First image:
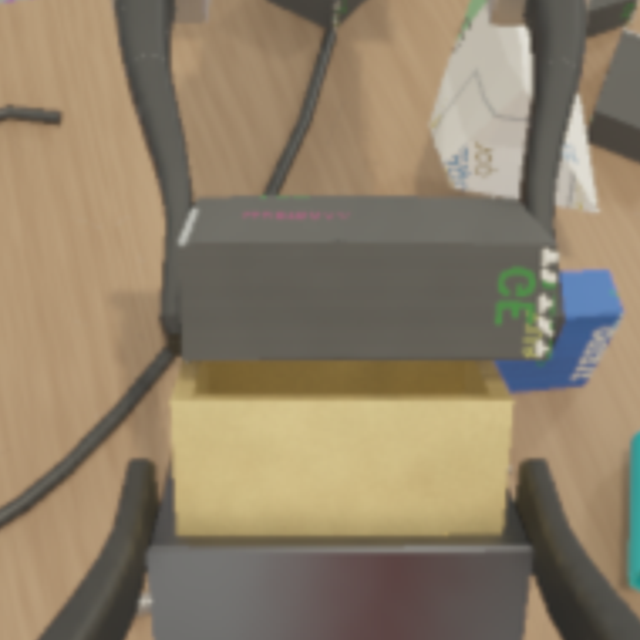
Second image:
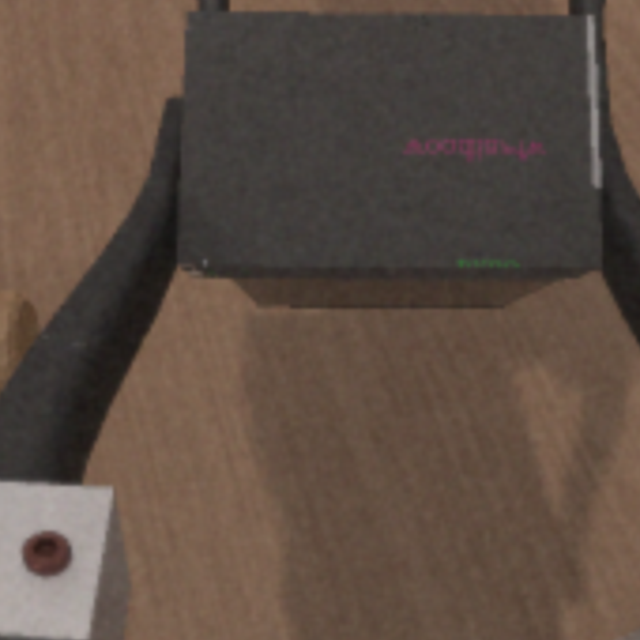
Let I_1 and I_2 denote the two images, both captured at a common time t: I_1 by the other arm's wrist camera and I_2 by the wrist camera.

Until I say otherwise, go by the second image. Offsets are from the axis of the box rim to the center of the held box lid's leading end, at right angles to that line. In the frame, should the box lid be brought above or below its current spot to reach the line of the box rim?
Above
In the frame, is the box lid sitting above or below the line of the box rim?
Below
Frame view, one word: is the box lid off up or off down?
down
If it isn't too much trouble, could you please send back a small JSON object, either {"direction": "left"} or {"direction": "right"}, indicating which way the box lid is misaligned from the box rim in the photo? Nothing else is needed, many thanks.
{"direction": "left"}
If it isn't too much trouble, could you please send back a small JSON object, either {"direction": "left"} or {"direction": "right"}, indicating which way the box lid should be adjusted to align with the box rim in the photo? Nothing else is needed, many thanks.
{"direction": "right"}
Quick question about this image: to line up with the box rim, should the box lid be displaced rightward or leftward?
It should be displaced rightward.
